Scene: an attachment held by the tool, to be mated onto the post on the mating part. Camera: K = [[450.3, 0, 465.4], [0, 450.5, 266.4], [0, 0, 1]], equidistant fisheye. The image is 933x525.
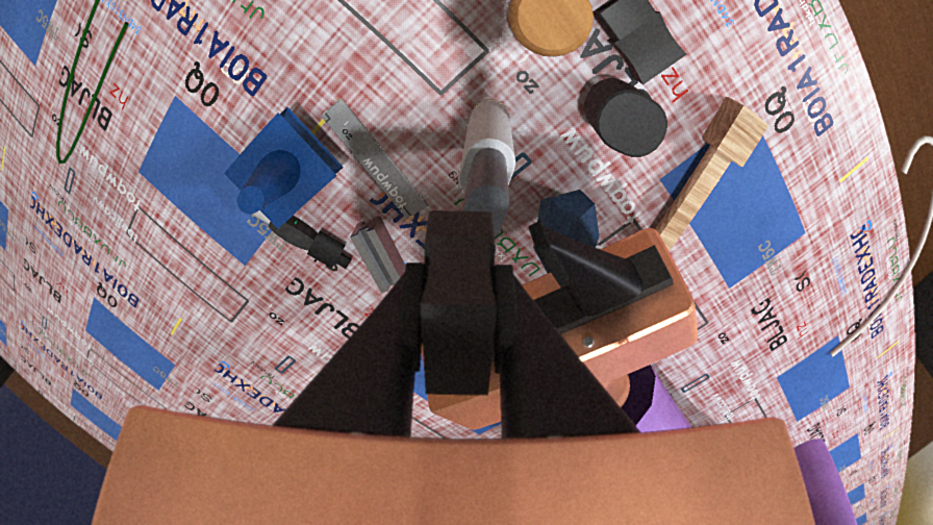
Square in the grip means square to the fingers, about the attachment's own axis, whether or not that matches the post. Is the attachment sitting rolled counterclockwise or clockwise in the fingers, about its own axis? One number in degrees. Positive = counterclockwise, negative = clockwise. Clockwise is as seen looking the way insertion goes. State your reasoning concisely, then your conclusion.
Across its leading end, its midline runs from (429, 247) to (490, 249)
Square in the fingers, that would run from (429, 247) to (490, 249)
So it's rolled about 0°
Final answer: 0
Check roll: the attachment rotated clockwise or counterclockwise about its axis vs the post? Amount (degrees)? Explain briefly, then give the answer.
Across its leading end, its midline runs from (429, 247) to (490, 249)
Matched to the post, that would run from (430, 241) to (488, 255)
So it's rolled about 15° counterclockwise
Final answer: 15 degrees counterclockwise
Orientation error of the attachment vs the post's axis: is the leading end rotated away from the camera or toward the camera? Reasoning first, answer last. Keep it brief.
Leading end at (459, 248)
30 mm back along its center line: (458, 312)
If it were straight, that would be at (451, 309)
The difference has a component of 2.6 px away from the camera
At about 3.01 px/mm, that's 2.6 / 3.01 = 0.9 mm
Its tail end leans asin(0.9 / 30) = 2° that way, so its leading end points toward the camera
Final answer: Toward
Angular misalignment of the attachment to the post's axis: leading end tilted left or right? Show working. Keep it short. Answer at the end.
Leading end at (459, 248)
30 mm back along its center line: (458, 312)
If it were straight, that would be at (451, 309)
The difference has a component of 6.7 px right
At about 3.92 px/mm, that's 6.7 / 3.92 = 1.7 mm
Its tail end leans asin(1.7 / 30) = 3° that way, so its leading end points left
Final answer: Left
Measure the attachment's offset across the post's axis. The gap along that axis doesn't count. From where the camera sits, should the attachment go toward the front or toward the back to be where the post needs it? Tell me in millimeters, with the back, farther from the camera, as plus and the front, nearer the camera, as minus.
-3.3 mm
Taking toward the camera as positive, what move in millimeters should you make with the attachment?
3.3 mm
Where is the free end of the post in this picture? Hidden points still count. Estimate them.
(484, 214)
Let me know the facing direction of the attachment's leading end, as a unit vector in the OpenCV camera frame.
[0.00, -0.58, 0.81]
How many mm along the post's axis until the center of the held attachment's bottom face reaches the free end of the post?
18.1 mm
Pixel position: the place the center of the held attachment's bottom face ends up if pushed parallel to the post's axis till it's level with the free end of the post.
(463, 220)
